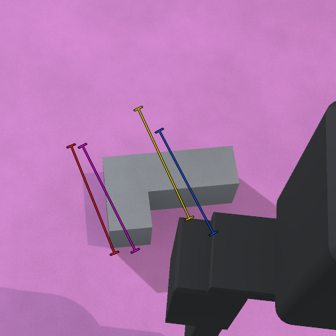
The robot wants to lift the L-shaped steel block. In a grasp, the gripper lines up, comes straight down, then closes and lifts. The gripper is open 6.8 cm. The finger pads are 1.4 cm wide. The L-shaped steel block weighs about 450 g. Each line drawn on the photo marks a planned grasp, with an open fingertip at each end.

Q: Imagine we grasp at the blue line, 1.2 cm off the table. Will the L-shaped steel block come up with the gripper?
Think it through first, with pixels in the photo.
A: Open fingertips: (159, 130) and (213, 233)
Way in: clear.
The fingers overlap it by 1.7 cm from their tips.
Width at the pads: 2.7 cm
Once gripped, the pads press on it about 5° from head-on.
Weight: about 450 g
Center of mass: (160, 189), 1.6 cm horizontally from the middle of where it's gripped
The pads can hold that.
Answer: Yes
